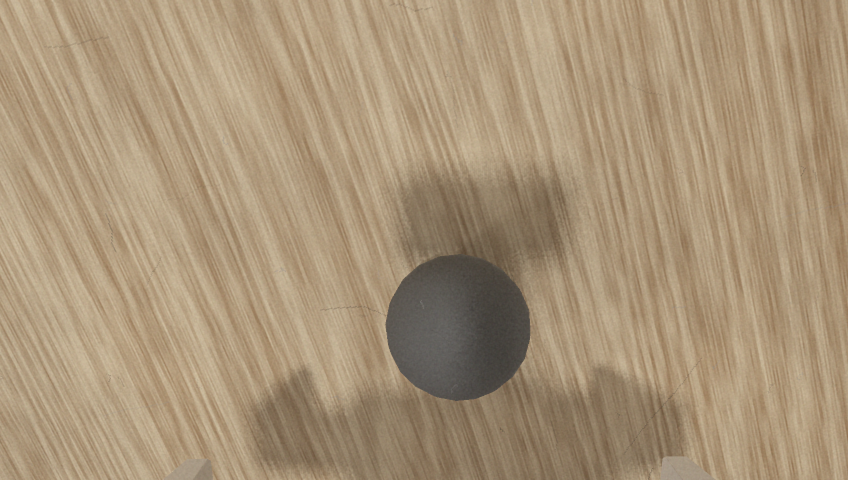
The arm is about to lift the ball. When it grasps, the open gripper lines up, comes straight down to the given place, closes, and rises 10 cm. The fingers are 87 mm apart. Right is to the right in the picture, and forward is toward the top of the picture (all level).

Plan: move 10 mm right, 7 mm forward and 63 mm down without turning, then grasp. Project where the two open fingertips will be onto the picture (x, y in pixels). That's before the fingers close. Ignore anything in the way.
(321, 321) and (615, 319)

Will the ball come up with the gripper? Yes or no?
Yes

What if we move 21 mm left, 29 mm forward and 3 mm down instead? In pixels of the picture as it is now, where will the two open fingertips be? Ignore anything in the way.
(91, 332) and (555, 328)

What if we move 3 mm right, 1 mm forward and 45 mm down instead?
(284, 368) and (608, 366)
